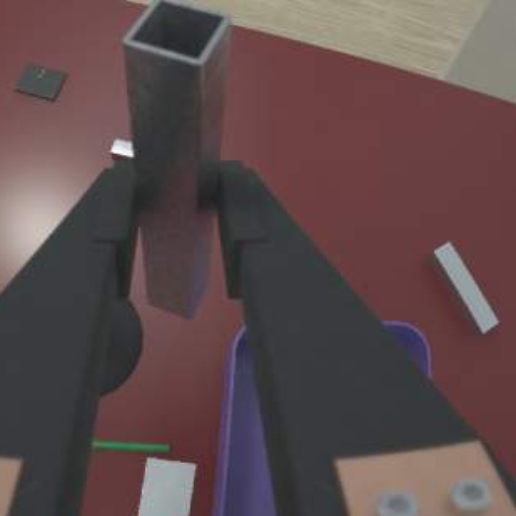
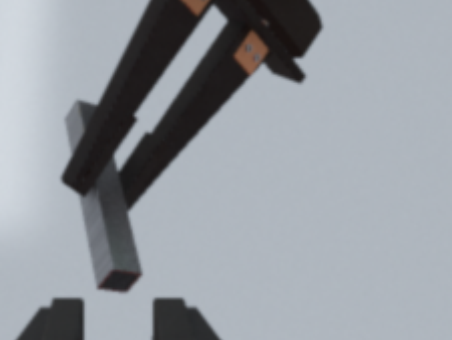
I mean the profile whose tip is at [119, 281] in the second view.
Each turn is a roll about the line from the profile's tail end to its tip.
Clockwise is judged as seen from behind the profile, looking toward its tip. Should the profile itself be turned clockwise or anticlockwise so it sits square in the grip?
anticlockwise

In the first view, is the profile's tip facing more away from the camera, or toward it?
away

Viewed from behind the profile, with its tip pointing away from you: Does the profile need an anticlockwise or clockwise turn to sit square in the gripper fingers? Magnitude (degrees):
anticlockwise, 24°

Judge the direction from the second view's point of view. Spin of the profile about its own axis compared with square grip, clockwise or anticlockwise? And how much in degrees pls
anticlockwise, 24°

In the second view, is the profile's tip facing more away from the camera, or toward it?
toward
